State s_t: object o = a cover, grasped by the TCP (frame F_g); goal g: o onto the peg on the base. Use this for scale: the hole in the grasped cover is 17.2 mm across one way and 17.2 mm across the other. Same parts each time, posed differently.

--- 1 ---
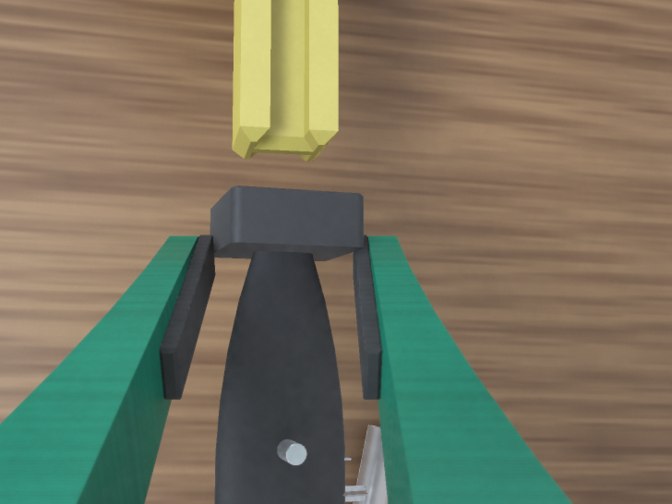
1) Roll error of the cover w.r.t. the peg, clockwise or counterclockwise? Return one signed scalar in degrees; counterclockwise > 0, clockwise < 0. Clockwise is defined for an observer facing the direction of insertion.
-7

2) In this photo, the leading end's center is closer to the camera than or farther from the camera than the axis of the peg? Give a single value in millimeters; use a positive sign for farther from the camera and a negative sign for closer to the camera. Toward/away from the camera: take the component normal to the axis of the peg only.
-2
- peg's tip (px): (282, 152)

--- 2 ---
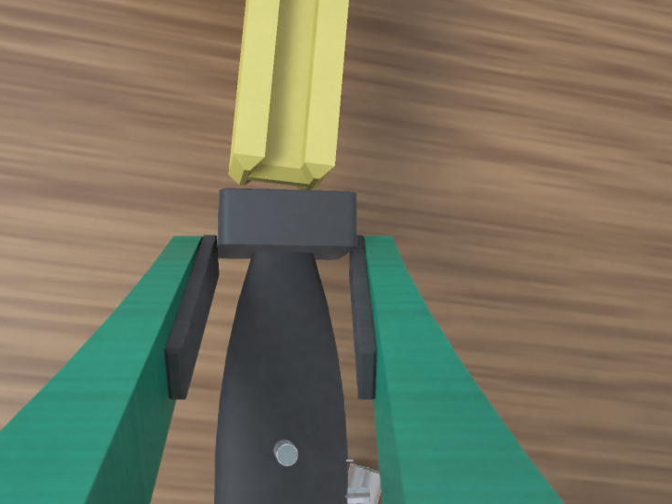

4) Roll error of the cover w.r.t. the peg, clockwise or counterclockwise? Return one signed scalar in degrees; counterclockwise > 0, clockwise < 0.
2

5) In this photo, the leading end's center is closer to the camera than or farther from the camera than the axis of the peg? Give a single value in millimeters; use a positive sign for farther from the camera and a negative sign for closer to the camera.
1
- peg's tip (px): (277, 181)
